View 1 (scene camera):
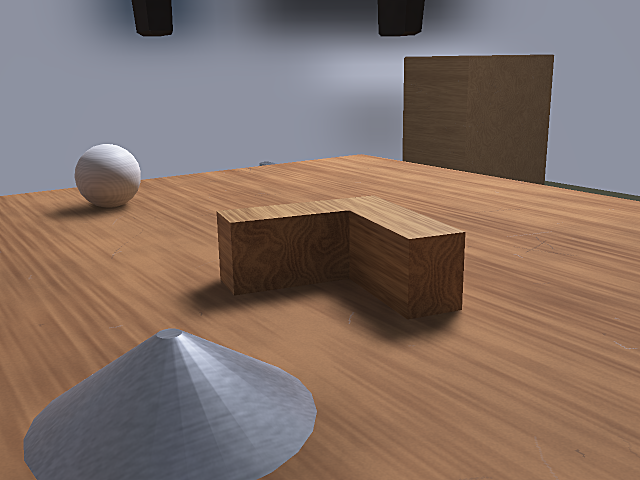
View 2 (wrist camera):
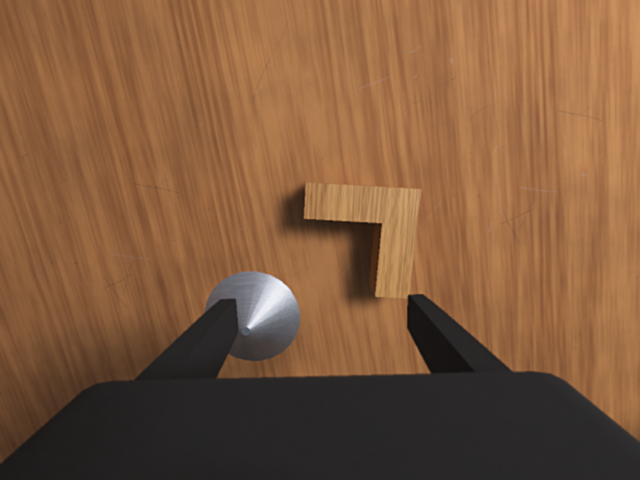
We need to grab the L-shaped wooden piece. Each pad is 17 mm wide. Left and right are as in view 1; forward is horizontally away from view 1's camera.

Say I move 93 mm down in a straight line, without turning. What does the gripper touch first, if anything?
The L-shaped wooden piece
